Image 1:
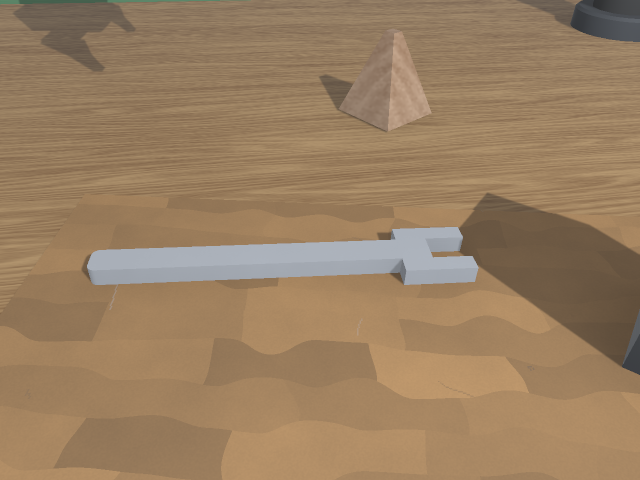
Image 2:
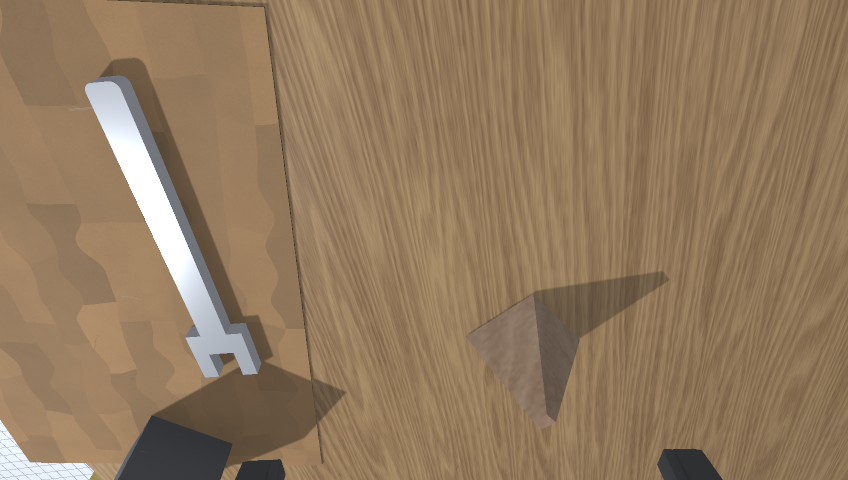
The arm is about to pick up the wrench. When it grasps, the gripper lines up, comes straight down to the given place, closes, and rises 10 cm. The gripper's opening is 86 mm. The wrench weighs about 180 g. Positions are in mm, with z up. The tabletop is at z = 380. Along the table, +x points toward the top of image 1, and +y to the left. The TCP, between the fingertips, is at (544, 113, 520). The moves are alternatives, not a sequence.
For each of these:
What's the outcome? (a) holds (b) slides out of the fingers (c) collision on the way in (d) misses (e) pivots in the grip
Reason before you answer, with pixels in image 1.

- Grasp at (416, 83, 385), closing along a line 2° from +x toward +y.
Open fingertips: (271, 205) and (262, 325)
Their height above the table: 5 mm
Way in: clear.
The fingers overlap it by 3 mm from their tips.
Width at the pads: 14 mm
Once gripped, the pads press on it head-on.
Weight: about 180 g
Center of mass: (301, 259), 16 mm horizontally from the middle of where it's gripped
The pads can hold that.
Answer: a

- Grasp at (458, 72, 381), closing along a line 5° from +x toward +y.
Open fingertips: (290, 173) and (300, 266)
Their height above the table: 1 mm
Way in: a finger hits the wrench at (294, 255).
Answer: c

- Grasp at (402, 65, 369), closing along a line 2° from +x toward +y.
Open fingertips: (304, 248) and (307, 382)
Their height above the table: -11 mm
Way in: a finger hits the table at (299, 230).
Answer: c

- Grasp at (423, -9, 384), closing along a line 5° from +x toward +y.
Open fingertips: (439, 204) and (496, 319)
Their height above the table: 4 mm
Way in: clear.
The fingers overlap it by 4 mm from their tips.
Width at the pads: 30 mm
Once gripped, the pads press on it head-on.
Weight: about 180 g
Center of mass: (301, 259), 77 mm horizontally from the middle of where it's gripped
The pads can hold that.
Answer: a

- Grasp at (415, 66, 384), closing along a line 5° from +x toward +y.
Open fingertips: (297, 208) and (311, 328)
Their height above the table: 4 mm
Way in: clear.
The fingers overlap it by 4 mm from their tips.
Width at the pads: 13 mm
Once gripped, the pads press on it head-on.
Weight: about 180 g
Center of mass: (301, 259), 1 mm horizontally from the middle of where it's gripped
The pads can hold that.
Answer: a

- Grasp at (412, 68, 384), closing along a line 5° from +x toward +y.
Open fingertips: (294, 213) and (307, 336)
Their height above the table: 4 mm
Way in: clear.
The fingers overlap it by 5 mm from their tips.
Width at the pads: 14 mm
Once gripped, the pads press on it head-on.
Weight: about 180 g
Center of mass: (301, 259), 1 mm horizontally from the middle of where it's gripped
The pads can hold that.
Answer: a
